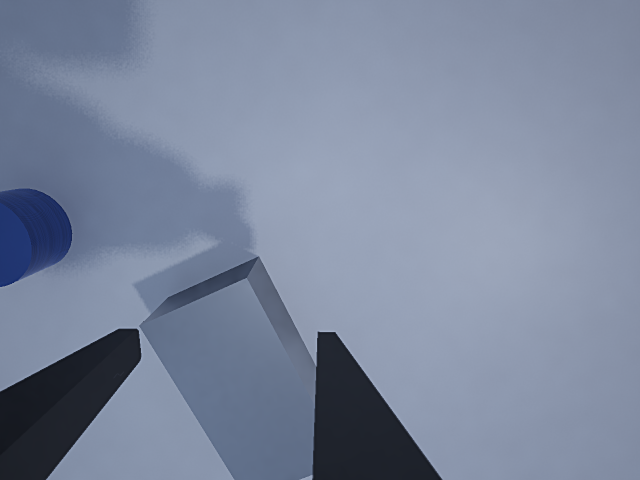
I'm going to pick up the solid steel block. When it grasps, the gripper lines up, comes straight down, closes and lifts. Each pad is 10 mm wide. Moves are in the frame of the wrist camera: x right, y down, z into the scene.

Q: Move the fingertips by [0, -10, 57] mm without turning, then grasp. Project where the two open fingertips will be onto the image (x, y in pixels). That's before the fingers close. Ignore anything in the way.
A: [198, 287] and [317, 289]

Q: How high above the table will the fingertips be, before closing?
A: 9 mm

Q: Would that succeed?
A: No.

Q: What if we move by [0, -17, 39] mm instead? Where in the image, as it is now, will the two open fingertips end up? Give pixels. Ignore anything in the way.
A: [185, 274] and [317, 276]

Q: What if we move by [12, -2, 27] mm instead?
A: [208, 319] and [351, 321]
